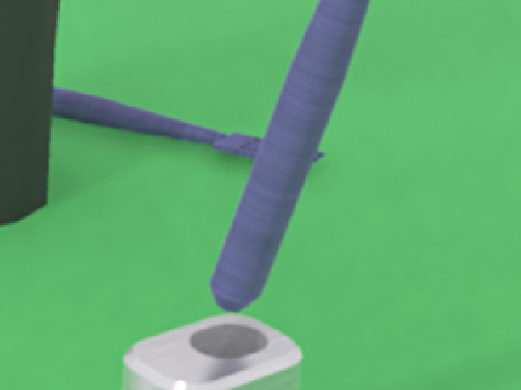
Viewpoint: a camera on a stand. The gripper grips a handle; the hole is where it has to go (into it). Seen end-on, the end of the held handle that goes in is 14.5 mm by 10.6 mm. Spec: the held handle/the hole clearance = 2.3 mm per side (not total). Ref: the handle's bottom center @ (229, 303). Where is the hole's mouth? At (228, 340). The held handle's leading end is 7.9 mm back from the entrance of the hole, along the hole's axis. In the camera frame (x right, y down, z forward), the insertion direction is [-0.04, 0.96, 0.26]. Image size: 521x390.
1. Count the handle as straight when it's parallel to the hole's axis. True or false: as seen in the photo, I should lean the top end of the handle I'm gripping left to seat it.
True
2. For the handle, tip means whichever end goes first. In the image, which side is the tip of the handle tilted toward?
Left
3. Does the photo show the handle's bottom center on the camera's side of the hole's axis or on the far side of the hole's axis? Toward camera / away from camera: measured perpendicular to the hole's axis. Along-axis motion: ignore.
Far side
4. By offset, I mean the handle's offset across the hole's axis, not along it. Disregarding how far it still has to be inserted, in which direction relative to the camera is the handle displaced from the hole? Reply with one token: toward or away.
away
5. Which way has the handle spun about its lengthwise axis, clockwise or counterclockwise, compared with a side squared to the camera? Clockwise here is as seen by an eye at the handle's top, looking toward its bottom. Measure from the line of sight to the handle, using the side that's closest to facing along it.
Clockwise
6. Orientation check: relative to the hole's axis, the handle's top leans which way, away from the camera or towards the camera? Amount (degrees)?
Towards, 1°
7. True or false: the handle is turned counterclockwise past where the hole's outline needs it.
True
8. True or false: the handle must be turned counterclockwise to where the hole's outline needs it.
False
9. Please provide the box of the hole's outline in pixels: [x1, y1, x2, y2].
[189, 323, 268, 358]
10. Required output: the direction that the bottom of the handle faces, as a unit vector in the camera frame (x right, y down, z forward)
[-0.29, 0.91, 0.31]
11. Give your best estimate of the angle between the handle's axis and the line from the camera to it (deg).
65°
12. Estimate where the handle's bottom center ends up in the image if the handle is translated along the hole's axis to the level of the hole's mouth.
(227, 334)
